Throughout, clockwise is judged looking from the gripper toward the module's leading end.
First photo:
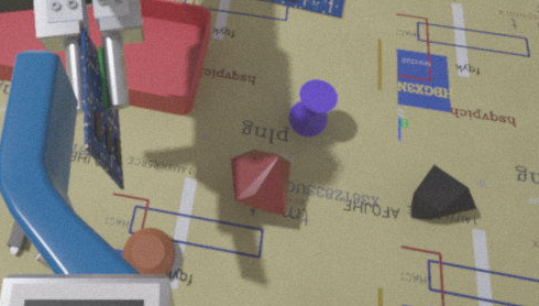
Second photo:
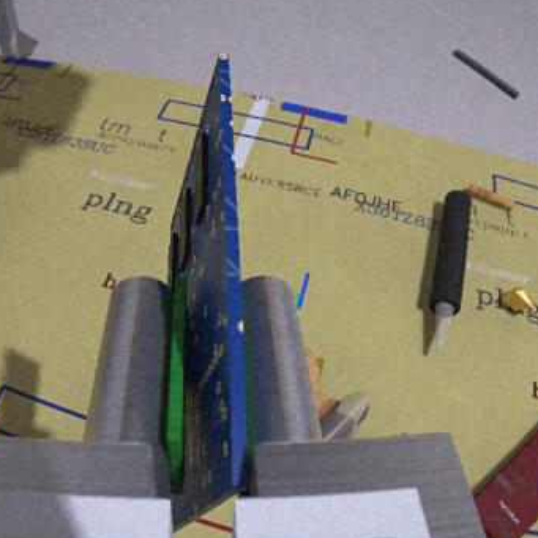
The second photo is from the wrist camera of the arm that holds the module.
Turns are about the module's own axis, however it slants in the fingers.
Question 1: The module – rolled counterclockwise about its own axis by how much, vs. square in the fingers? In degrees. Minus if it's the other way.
-12
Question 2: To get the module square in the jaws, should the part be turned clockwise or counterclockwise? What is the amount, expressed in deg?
12° counterclockwise
